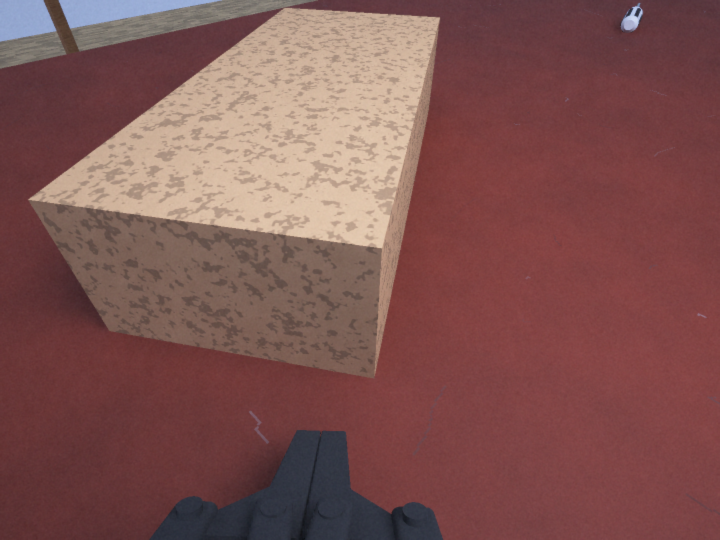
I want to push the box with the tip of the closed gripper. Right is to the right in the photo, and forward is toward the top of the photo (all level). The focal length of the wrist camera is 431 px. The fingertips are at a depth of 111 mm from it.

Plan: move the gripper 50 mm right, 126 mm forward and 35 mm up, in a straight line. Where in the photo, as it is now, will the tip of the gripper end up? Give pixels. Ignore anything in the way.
(457, 112)

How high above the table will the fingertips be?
49 mm

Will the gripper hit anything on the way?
Yes

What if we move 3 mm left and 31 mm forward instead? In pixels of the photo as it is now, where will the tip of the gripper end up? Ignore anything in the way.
(317, 350)
